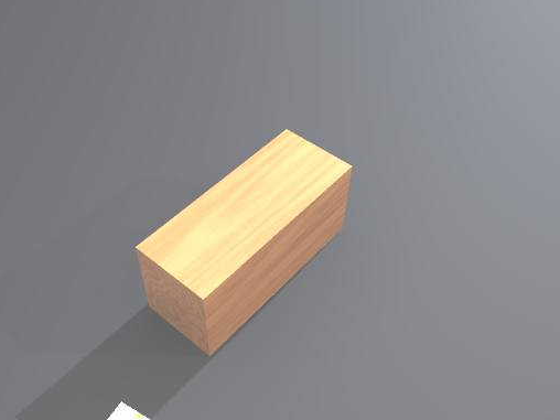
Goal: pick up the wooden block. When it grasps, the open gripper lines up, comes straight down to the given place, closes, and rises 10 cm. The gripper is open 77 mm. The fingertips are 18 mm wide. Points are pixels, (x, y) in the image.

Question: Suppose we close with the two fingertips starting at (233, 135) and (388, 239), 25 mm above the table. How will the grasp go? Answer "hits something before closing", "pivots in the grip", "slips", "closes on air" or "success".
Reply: success
